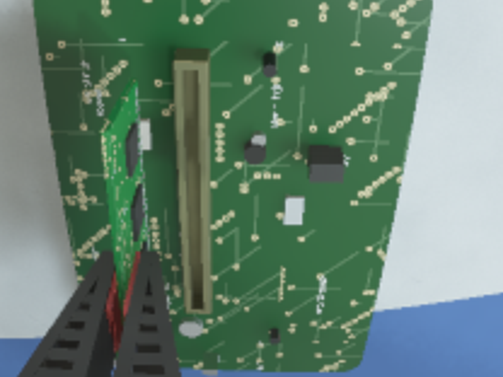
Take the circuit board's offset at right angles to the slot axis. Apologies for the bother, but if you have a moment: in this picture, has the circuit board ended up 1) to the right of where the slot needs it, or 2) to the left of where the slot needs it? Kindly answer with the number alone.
2
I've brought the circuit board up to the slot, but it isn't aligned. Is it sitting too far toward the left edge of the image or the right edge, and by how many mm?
The left edge, 10.8 mm
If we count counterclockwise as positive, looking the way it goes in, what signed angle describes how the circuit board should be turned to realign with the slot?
-2°
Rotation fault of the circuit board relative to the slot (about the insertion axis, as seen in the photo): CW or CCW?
CCW
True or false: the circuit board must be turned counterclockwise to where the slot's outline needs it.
False
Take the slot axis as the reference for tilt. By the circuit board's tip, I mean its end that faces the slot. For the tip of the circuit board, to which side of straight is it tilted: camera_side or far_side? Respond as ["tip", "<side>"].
["tip", "far_side"]
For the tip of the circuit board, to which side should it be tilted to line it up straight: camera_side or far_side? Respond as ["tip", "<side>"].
["tip", "camera_side"]
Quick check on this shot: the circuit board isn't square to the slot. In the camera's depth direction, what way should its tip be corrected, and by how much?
Toward the camera, 13°
